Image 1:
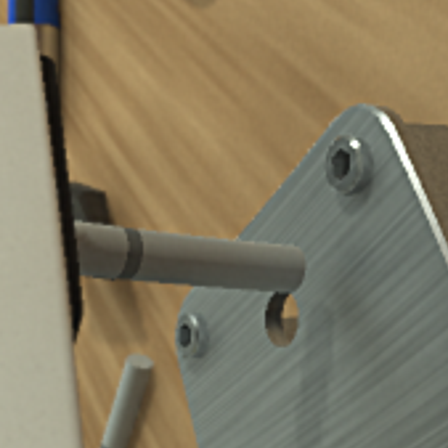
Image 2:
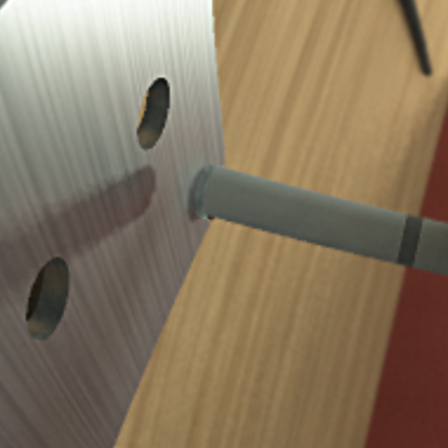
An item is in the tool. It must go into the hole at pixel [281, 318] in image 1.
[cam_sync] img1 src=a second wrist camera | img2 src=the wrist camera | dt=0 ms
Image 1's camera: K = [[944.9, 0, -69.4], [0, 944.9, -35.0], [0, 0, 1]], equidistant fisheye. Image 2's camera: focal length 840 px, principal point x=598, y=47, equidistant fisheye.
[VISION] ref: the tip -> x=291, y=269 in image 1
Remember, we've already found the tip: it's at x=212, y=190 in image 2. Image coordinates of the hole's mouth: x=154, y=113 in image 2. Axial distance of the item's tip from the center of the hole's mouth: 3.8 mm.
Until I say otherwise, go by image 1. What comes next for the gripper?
Tilt the item's rear end 5° toward the bottom of the picture, pivoting on its tip. Shift the item 0.45 cm toward the bottom of the picture and 0.68 cm away from the viewer. Then slide it straight in.
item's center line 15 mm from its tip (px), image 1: x=140, y=255
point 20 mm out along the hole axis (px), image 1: x=87, y=323
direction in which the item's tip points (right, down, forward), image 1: [0.95, 0.21, 0.21]
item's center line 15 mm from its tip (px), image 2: x=391, y=236
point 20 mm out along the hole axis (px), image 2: x=410, y=184
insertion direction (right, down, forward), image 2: [-0.97, -0.24, -0.09]
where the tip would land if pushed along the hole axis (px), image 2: x=170, y=177
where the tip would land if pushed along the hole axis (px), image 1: x=325, y=268
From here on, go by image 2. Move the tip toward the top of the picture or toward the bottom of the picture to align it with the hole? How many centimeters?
up, 0.44 cm
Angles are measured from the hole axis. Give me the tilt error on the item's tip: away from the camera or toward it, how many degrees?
Toward the camera, 5°
